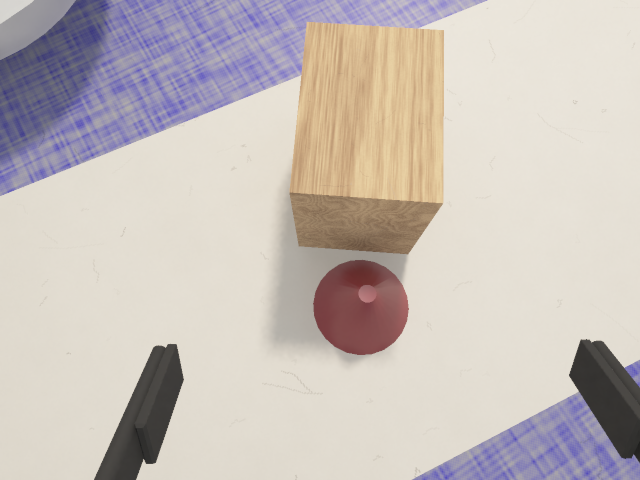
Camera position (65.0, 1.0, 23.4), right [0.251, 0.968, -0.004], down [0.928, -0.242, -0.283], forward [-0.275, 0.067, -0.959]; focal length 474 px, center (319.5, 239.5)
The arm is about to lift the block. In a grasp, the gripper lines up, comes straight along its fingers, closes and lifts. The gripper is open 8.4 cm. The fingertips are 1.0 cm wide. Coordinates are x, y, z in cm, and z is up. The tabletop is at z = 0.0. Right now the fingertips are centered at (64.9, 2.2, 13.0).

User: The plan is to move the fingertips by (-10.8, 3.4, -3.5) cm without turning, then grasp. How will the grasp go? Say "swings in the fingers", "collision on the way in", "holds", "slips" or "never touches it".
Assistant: never touches it

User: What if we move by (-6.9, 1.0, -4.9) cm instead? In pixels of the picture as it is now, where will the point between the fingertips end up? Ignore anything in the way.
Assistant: (334, 164)

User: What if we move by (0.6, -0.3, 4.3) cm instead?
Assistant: (405, 396)

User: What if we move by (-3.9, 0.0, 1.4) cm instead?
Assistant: (330, 168)
